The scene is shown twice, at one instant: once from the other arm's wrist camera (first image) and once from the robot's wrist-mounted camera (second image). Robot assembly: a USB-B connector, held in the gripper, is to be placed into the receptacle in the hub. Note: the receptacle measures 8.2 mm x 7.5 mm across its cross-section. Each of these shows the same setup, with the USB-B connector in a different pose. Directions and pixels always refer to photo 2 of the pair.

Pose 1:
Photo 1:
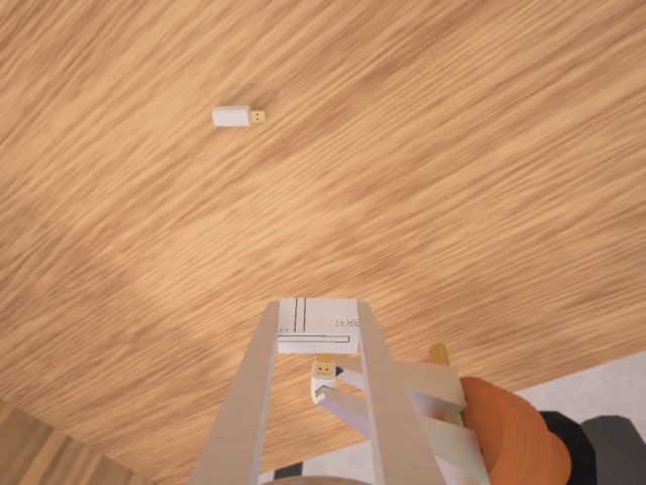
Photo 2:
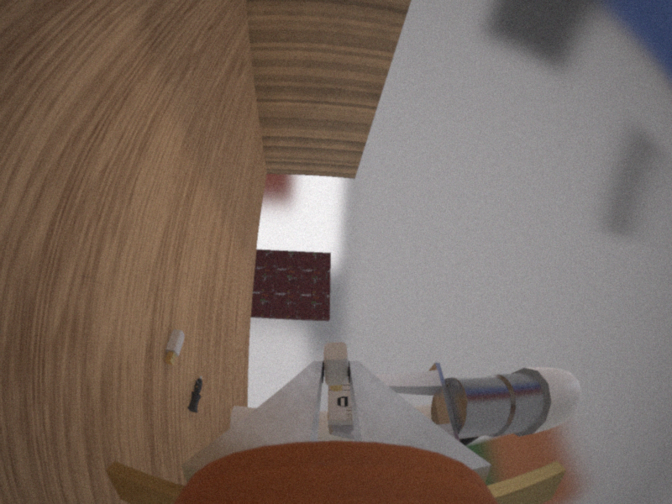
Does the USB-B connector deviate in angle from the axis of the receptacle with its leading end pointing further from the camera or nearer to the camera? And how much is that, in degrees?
0°
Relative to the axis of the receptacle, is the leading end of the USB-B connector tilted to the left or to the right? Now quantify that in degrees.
0°
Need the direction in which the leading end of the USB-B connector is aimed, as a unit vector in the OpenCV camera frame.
[0.00, 0.83, 0.55]

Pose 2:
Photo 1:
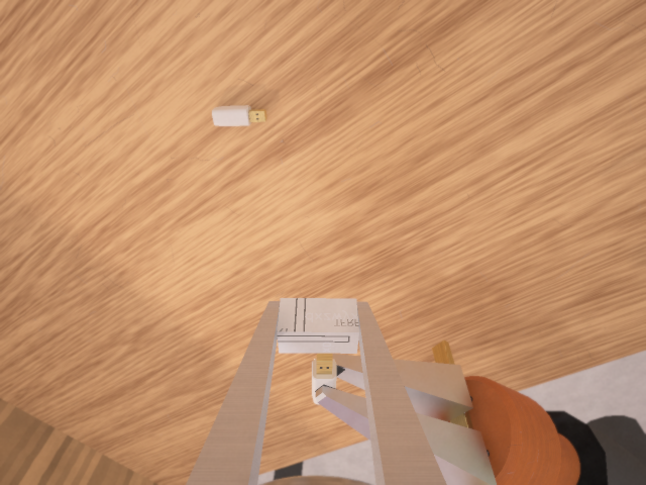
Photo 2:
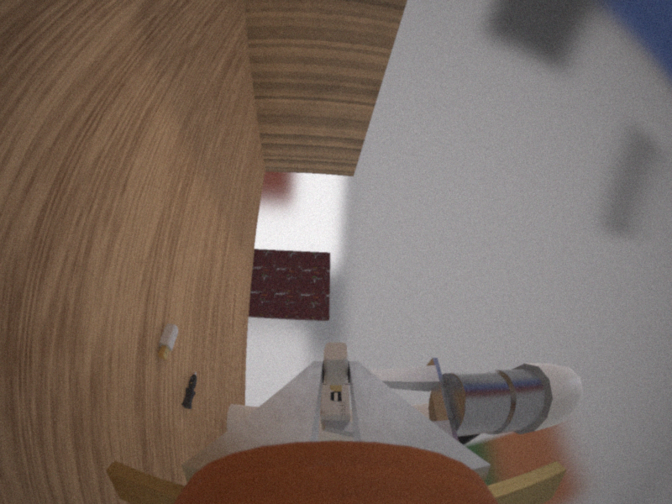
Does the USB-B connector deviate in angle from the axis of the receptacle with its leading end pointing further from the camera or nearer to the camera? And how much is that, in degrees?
0°
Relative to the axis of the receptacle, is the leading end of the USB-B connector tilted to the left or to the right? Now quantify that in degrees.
0°
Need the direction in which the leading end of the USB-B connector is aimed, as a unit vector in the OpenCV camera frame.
[0.00, 0.83, 0.56]

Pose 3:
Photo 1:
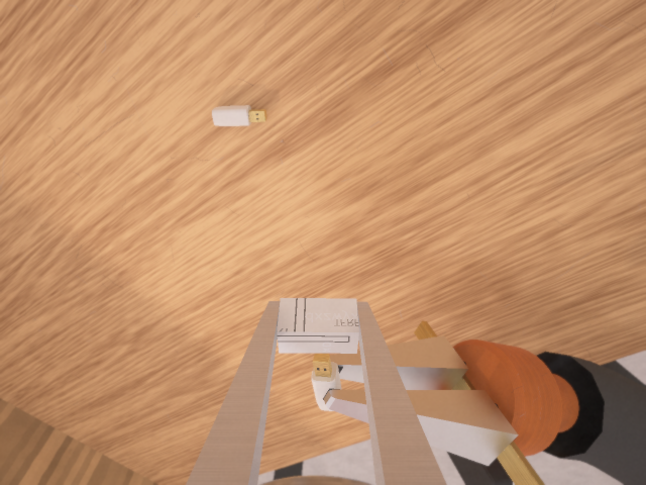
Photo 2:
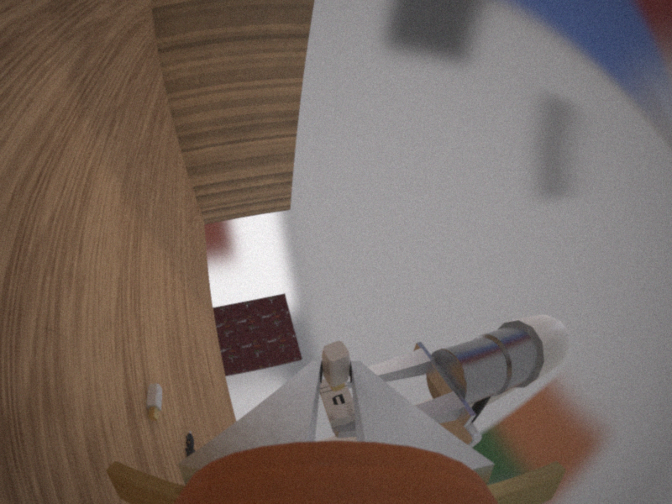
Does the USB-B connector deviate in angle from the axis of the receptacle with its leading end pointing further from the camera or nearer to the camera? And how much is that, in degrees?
further, 7°
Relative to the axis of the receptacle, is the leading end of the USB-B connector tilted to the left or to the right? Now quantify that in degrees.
left, 6°
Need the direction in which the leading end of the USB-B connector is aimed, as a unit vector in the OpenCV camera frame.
[0.00, 0.83, 0.56]
